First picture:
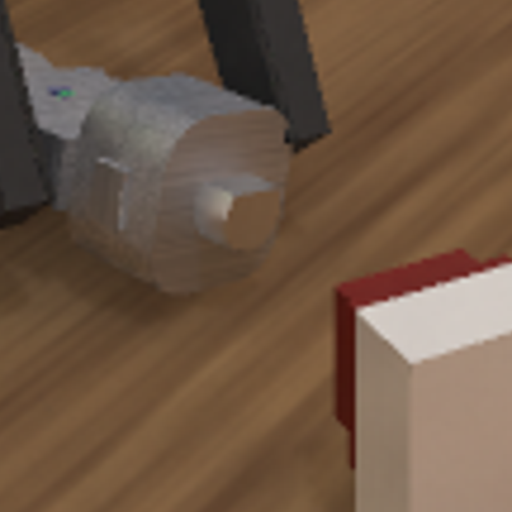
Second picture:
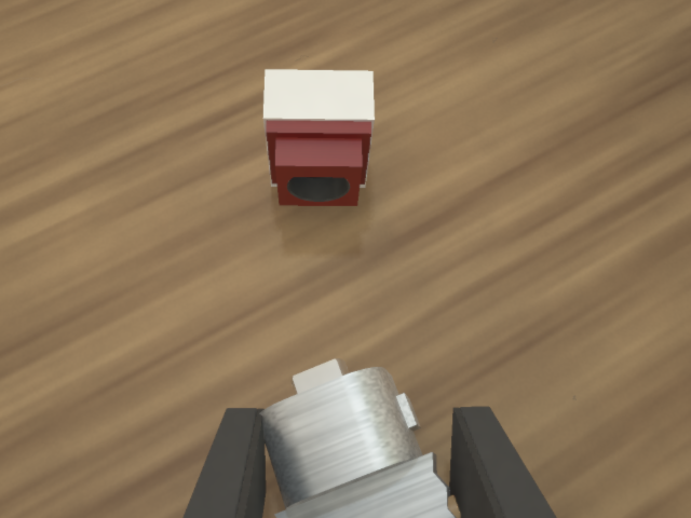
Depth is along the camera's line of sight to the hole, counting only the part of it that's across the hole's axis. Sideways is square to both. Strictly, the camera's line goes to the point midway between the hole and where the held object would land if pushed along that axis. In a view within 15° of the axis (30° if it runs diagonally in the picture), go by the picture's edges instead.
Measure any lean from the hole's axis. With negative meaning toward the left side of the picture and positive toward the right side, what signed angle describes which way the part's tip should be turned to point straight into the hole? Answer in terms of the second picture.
+19°
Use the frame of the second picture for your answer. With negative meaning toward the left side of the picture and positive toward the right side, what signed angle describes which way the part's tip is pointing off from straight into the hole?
-19°
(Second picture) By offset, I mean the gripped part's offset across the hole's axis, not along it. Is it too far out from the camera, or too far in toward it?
Too far out from the camera, 3.0 mm.
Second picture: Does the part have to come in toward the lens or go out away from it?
in
